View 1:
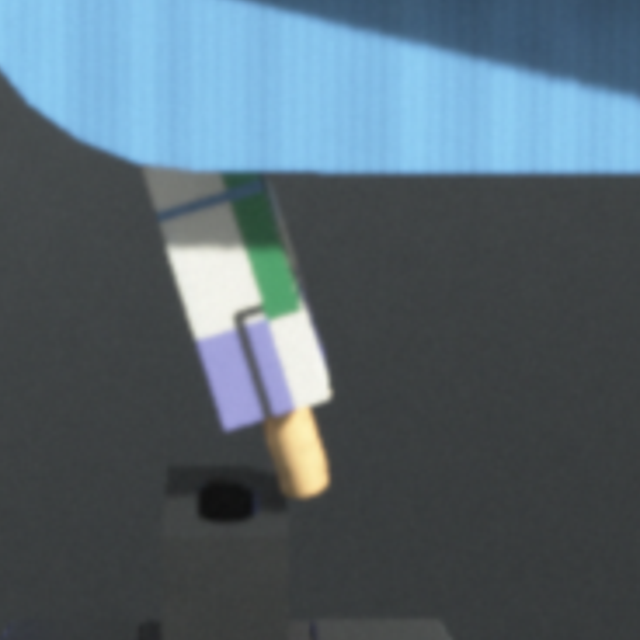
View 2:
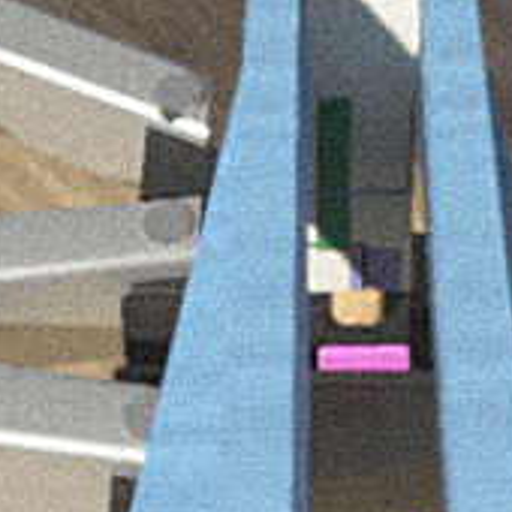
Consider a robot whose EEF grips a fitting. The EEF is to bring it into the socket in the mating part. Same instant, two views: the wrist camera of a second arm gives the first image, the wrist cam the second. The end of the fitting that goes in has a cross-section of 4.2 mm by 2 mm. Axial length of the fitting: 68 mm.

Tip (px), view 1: (305, 479)
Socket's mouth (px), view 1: (225, 499)
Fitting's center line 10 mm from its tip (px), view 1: (240, 272)
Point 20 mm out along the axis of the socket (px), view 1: (225, 69)
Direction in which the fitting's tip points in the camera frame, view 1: [0.30, 0.95, 0.04]
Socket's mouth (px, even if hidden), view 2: (361, 282)
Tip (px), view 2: (358, 314)
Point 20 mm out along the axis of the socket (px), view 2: (357, 140)
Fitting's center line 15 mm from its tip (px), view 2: (360, 166)
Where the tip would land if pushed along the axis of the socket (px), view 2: (358, 321)
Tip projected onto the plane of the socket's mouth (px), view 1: (305, 502)
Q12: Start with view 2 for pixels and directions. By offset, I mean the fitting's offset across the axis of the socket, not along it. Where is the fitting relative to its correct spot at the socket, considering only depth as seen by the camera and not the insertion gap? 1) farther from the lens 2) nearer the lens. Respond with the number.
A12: 2
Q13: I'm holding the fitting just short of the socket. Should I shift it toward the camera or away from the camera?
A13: I should shift it away from the camera.
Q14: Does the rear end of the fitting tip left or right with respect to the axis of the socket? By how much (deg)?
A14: Right, 2.1°
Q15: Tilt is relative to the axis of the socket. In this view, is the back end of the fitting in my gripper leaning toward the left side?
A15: No
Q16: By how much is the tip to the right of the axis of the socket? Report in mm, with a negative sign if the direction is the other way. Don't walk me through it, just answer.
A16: 0
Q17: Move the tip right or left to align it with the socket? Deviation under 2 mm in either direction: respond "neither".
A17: neither
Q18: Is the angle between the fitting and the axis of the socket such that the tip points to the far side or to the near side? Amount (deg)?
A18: Near side, 17.3°
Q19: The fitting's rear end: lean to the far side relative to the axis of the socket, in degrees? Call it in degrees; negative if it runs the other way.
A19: +17.3
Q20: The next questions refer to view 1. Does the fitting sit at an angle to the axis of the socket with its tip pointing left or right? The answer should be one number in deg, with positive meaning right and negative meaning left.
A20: +17.4
